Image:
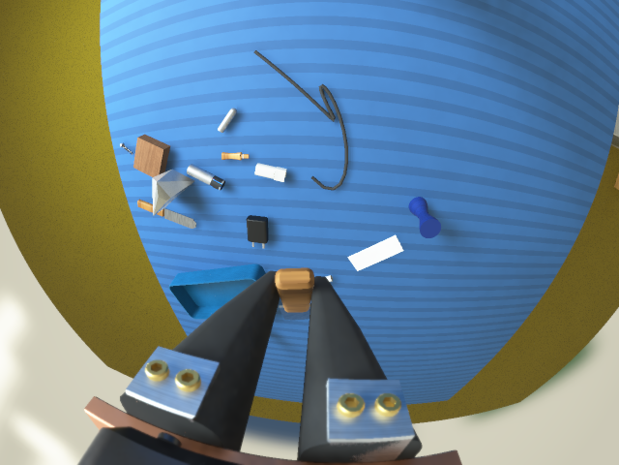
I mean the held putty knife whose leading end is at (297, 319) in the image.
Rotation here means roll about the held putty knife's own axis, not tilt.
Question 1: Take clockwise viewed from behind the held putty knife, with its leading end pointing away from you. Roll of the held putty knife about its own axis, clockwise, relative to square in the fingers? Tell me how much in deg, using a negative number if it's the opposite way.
-9
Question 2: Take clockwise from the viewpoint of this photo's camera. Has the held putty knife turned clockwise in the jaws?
no
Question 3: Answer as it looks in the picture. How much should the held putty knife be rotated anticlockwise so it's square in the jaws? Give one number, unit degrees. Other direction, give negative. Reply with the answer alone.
-9
